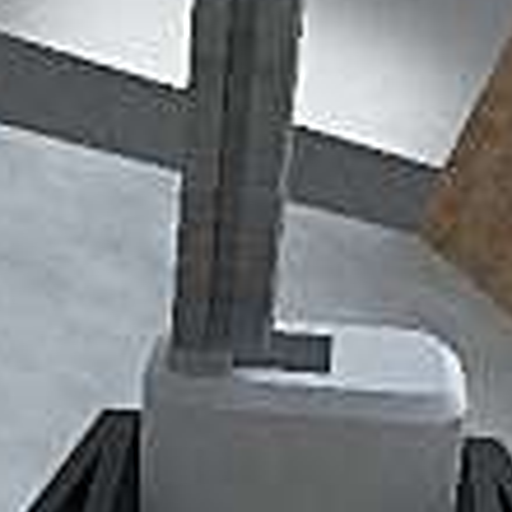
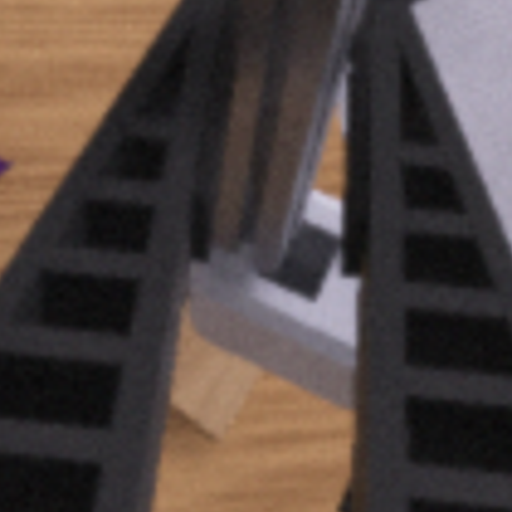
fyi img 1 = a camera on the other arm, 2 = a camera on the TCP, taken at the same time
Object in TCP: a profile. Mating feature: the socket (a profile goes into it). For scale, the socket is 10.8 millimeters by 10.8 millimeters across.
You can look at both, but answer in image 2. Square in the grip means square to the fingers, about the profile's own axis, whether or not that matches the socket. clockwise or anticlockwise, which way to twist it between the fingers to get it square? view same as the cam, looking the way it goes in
anticlockwise
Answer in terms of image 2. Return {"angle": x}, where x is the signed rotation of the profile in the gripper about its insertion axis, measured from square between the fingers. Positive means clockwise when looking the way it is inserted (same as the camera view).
{"angle": 22.3}
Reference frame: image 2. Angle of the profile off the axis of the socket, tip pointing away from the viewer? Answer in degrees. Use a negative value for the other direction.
0.4
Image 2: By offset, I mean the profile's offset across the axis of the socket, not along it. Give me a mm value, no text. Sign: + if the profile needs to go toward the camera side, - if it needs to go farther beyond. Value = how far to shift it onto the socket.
2.2
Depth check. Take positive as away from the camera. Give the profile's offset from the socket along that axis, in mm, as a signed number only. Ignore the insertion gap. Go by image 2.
+2.2
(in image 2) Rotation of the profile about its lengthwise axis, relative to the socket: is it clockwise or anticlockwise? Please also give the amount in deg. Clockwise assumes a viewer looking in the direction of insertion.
clockwise, 2.5°
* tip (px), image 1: [223, 336]
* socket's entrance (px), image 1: [281, 350]
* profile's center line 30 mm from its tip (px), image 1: [245, 57]
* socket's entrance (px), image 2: [296, 254]
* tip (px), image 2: [258, 231]
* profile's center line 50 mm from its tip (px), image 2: [284, 98]
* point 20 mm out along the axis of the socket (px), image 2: [305, 208]
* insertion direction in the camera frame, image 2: [-0.02, 0.49, 0.87]
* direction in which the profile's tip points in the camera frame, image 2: [-0.04, 0.48, 0.87]
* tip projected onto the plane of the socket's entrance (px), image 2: [258, 233]
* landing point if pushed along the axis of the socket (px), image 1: [223, 344]
